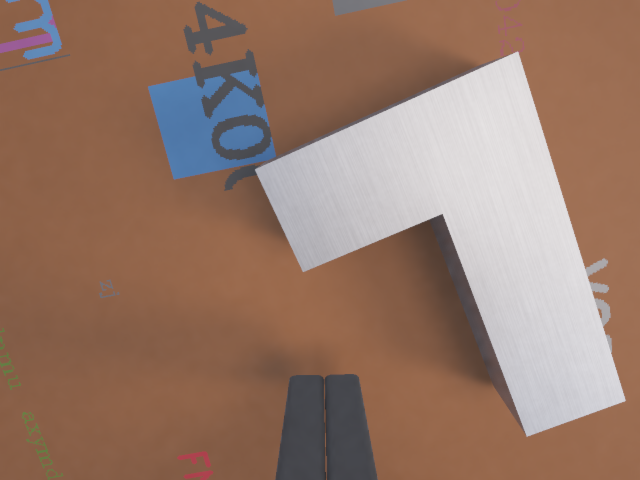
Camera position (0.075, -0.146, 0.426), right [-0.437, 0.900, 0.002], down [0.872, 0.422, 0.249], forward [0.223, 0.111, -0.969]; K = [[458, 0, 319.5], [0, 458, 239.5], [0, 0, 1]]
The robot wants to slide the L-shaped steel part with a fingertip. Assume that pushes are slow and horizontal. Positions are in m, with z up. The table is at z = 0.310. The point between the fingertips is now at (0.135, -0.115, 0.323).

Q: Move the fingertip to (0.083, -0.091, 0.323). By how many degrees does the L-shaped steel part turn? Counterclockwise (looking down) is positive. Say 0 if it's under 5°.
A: 28

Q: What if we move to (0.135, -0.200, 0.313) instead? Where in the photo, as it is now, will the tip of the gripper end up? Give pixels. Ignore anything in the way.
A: (24, 245)

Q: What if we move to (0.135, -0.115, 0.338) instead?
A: (325, 435)
